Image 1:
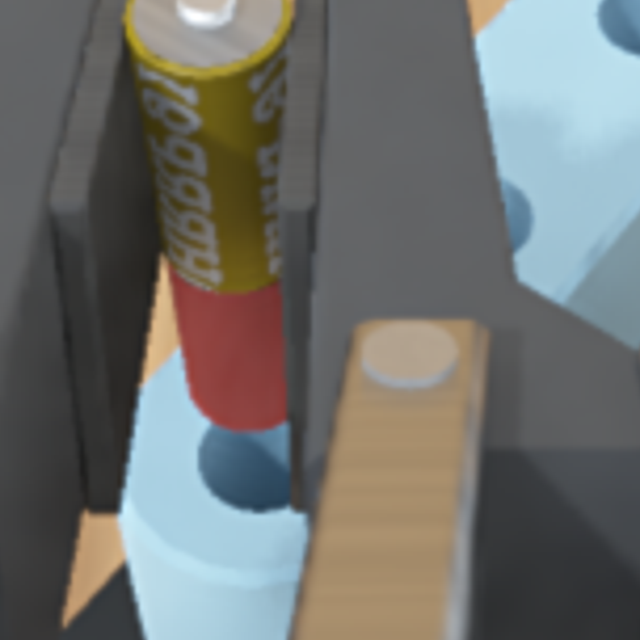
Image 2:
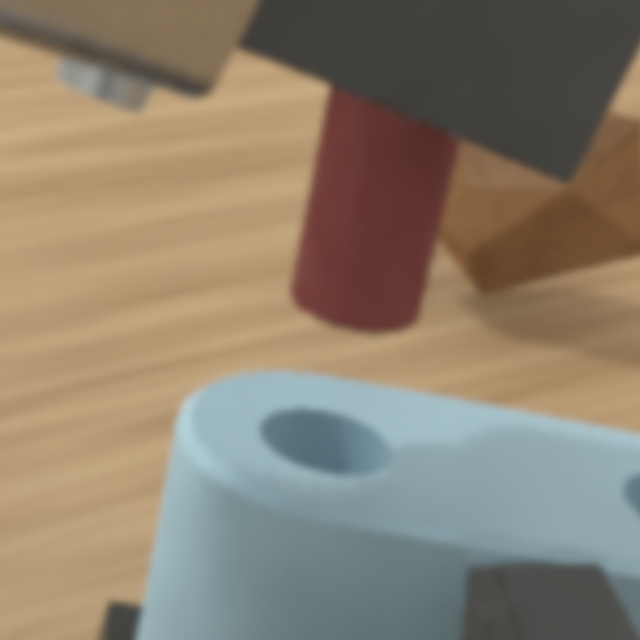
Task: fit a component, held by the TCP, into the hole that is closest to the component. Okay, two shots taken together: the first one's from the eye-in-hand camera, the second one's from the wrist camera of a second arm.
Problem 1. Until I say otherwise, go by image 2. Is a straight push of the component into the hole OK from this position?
Yes. It's lined up and straight, so slide it straight in.
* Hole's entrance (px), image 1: [262, 455]
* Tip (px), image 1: [251, 378]
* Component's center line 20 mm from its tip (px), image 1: [234, 232]
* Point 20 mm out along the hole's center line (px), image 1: [247, 321]
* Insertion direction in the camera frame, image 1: [0.01, 0.61, 0.79]
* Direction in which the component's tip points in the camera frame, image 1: [0.00, 0.59, 0.80]
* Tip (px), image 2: [353, 307]
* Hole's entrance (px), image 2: [325, 441]
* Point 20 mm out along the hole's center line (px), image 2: [377, 219]
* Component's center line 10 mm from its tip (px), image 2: [378, 192]
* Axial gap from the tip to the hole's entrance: 12 mm
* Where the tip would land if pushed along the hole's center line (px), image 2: [322, 440]
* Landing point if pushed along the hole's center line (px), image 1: [261, 458]
